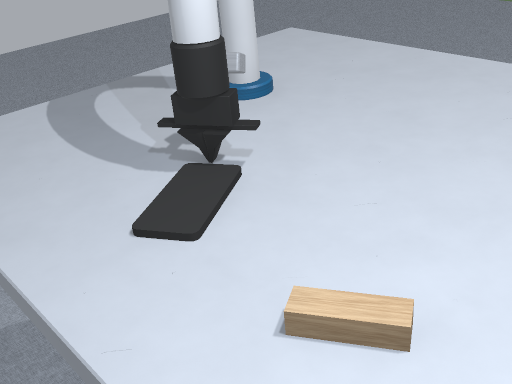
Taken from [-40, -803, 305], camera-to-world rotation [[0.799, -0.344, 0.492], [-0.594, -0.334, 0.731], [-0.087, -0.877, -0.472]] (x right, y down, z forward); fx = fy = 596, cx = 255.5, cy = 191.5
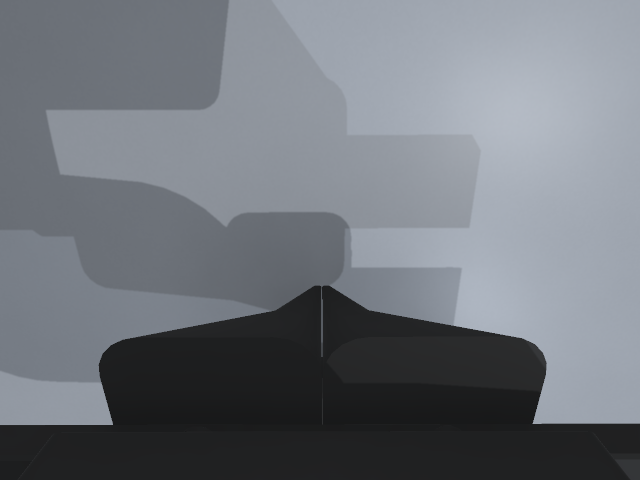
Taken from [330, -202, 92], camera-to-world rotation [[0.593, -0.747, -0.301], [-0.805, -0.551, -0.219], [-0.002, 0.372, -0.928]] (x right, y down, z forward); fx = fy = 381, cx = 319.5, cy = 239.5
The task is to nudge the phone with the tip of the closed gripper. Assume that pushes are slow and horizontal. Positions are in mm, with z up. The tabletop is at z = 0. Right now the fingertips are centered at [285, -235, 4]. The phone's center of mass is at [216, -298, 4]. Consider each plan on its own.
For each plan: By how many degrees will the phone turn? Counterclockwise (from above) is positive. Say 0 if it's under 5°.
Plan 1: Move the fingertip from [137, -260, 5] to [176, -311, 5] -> 15
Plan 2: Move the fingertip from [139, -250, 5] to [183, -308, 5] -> 15
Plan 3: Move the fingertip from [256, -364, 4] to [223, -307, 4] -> 0
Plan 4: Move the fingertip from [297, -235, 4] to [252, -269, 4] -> 0
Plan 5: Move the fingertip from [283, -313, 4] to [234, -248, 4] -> 40
